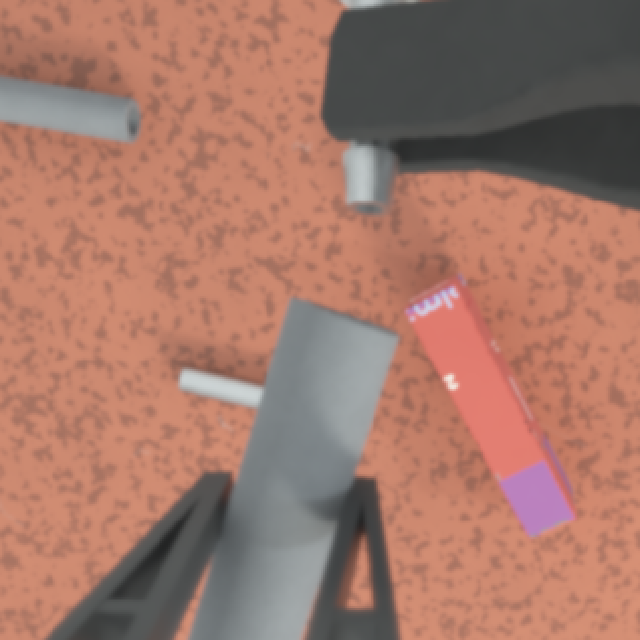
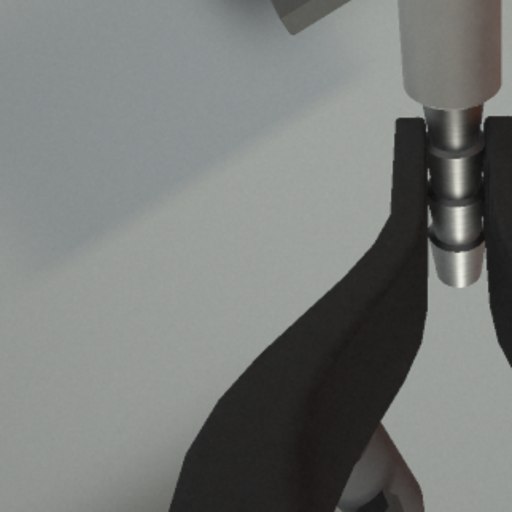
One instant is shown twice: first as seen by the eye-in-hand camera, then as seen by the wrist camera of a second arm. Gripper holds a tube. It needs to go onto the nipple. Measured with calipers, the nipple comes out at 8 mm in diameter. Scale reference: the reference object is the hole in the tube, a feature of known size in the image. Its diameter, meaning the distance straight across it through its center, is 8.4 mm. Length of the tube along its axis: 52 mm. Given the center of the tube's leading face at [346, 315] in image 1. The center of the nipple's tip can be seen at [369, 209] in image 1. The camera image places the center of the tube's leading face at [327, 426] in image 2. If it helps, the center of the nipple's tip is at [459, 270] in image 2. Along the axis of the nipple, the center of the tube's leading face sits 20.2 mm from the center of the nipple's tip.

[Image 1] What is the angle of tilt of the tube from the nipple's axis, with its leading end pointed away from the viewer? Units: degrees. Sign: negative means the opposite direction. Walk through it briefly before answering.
If it were straight, the tube would be seen about 76° from end-on
It's seen about 92° from end-on
Its back end leans 92 - 76 = 16° away from the viewer, so its leading end points toward the viewer
=> -16

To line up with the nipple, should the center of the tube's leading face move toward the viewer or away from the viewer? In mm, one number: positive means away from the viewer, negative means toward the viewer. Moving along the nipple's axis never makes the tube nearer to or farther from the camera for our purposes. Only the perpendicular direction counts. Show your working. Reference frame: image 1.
Image 1: leading end at [346, 315], nipple at [369, 209]
Image 2: leading end at [327, 426], nipple at [459, 270]
Let g be the gap along the axis, d the offset away from image 1's camera, and s the offset to the right in image 1
s ≈ -2.3 mm
In image 1 it looks 11.8 mm out along the axis: 0.94 g + 0.34 d = 11.8
In image 2 it looks -19.3 mm across the axis (right is positive): 0.86 d + 0.52 s = -19.3
Solving: g = 20.2 mm, d = -21.1 mm
=> 21.1

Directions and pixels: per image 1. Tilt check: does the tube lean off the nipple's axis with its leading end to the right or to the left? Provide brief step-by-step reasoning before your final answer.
Leading end at [346, 315]
30 mm back along its center line: [271, 555]
If it were straight, that would be at [334, 576]
The difference has a component of 67.4 px to the left
At about 8.69 px/mm, that's 67.4 / 8.69 = 7.8 mm
Its back end leans asin(7.8 / 30) = 15° that way, so its leading end points to the right
=> Right

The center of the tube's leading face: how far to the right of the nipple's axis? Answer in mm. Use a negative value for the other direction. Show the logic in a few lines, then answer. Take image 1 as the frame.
Leading end at [346, 315], nipple at [369, 209]
Gap along the axis ≈ 20.2 mm
Pushed straight on, it lands at [353, 143]
Its miss has a component of 18.3 px to the left
Scale that way ≈ 7.97 px/mm
Offset = 18.3 / 7.97 = 2.3 mm
=> -2.3
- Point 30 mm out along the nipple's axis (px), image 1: [360, 424]
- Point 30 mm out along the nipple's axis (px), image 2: [464, 412]
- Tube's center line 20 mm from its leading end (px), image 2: [355, 462]
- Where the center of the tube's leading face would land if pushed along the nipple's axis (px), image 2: [310, 325]

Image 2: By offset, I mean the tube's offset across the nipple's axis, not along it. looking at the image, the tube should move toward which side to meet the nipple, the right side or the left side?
the right side

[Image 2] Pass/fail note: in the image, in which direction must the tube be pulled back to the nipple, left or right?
Right
